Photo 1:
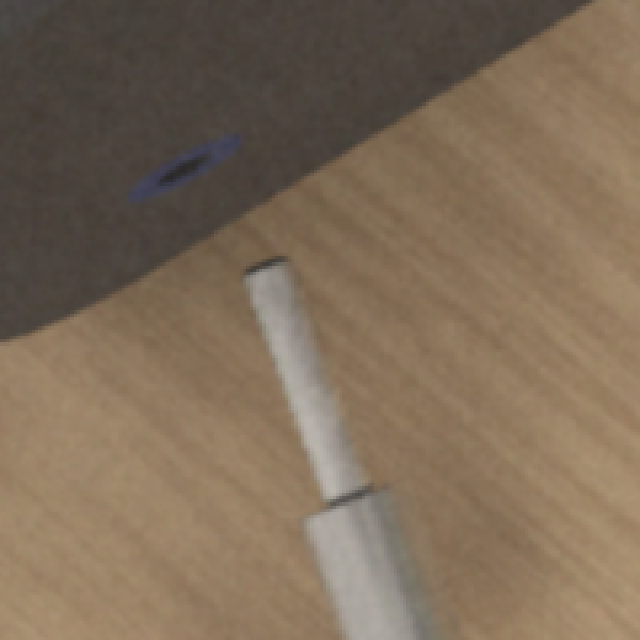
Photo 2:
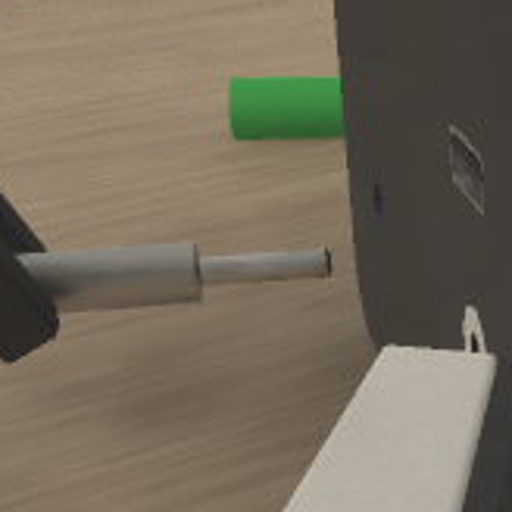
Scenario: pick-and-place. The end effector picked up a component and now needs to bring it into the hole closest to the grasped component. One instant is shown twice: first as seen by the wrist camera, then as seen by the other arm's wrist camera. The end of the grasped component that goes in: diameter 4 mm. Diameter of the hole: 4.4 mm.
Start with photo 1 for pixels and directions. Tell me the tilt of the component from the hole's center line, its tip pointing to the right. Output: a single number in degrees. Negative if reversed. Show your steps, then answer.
Tip at [265, 262]
20 mm back along its center line: [361, 526]
If it were straight, that would be at [399, 508]
The difference has a component of 41.8 px to the left
At about 14.24 px/mm, that's 41.8 / 14.24 = 2.9 mm
Its tail end leans asin(2.9 / 20) = 8° that way, so its tip points to the right
Answer: 8
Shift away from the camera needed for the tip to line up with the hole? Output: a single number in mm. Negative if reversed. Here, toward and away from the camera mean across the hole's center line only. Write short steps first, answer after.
Photo 1: tip at [265, 262], hole at [185, 168]
Photo 2: tip at [331, 262], hole at [378, 198]
Let g be the gap along the axis, d the offset away from photo 1's camera, and s the offset to the right in photo 1
s ≈ 1.7 mm
In photo 1 it looks 8.7 mm out along the axis: 0.98 g + 0.2 d = 8.7
In photo 2 it looks 8.2 mm across the axis (down is positive): 0.82 d + 0.57 s = 8.2
Solving: g = 7.1 mm, d = 8.8 mm
Answer: -8.8
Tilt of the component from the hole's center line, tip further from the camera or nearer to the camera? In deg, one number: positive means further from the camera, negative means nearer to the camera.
-4
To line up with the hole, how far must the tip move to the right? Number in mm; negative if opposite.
-1.7
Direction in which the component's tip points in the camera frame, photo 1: [-0.35, -0.93, 0.12]
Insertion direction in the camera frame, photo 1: [-0.49, -0.86, 0.17]
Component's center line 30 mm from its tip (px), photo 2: [106, 279]
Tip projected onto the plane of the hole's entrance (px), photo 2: [381, 256]
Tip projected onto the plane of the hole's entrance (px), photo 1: [219, 177]
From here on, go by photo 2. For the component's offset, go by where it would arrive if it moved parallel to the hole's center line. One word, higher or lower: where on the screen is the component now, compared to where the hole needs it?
lower
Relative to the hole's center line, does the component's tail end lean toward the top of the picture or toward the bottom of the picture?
Up
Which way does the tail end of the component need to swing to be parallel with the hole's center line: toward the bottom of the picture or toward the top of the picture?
Down
